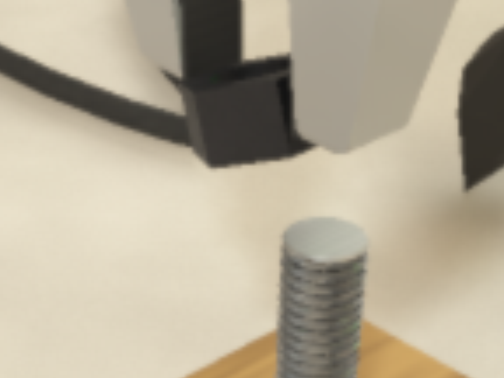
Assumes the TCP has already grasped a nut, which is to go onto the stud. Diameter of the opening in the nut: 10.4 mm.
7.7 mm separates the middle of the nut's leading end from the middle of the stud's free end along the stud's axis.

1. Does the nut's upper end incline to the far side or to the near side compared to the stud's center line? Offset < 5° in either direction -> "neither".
Far side
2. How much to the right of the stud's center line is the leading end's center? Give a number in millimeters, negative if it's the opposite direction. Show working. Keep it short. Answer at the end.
Leading end at x=270, y=145, stud at x=325, y=236
Gap along the axis ≈ 7.7 mm
Pushed straight on, it lands at x=268, y=206
Its miss has a component of 59.2 px left
Scale that way ≈ 8.88 px/mm
Offset = 59.2 / 8.88 = 6.7 mm
Final answer: -6.7
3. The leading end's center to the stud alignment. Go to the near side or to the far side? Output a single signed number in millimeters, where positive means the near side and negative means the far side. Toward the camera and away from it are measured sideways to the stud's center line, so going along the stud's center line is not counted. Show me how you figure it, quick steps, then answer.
Leading end at x=270, y=145, stud at x=325, y=236
Gap along the axis ≈ 7.7 mm
Pushed straight on, it lands at x=268, y=206
Its miss has a component of 27.7 px to the far side
Scale that way ≈ 4.36 px/mm
Offset = 27.7 / 4.36 = 6.4 mm
Final answer: 6.4
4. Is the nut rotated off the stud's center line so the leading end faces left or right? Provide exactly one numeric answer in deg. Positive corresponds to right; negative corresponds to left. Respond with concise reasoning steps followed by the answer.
Leading end at x=270, y=145
10 mm back along its center line: x=253, y=56
If it were straight, that would be at x=274, y=60
The difference has a component of 21.6 px left
At about 9.26 px/mm, that's 21.6 / 9.26 = 2.3 mm
Its upper end leans asin(2.3 / 10) = 13° that way, so its leading end points right
Final answer: 13
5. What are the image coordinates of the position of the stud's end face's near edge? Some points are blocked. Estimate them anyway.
x=325, y=259
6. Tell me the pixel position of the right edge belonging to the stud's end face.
x=369, y=238
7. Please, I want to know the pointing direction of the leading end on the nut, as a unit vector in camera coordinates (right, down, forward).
[0.22, 0.91, 0.35]
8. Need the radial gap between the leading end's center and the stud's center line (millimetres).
9.2 mm
